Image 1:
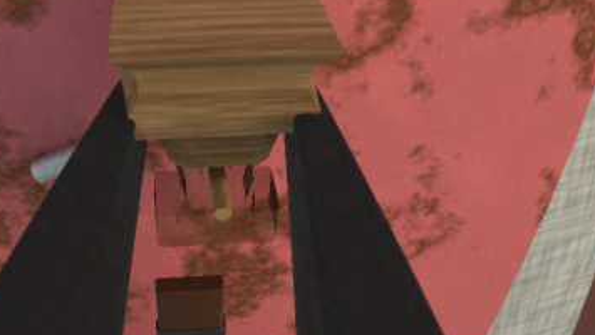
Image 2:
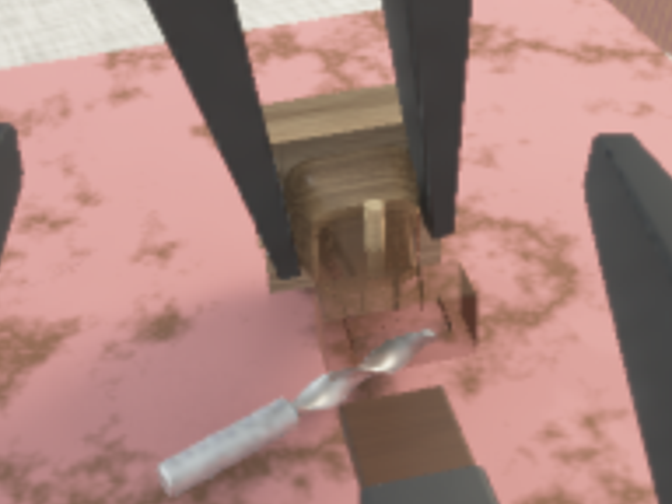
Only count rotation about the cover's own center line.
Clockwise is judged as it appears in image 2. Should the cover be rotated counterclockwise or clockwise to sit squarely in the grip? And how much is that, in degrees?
6° counterclockwise

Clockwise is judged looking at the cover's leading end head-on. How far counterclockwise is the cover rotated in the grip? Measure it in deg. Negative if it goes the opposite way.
-6

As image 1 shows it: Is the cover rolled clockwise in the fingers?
No

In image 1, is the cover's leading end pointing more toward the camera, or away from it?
Away

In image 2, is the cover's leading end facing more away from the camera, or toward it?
Toward
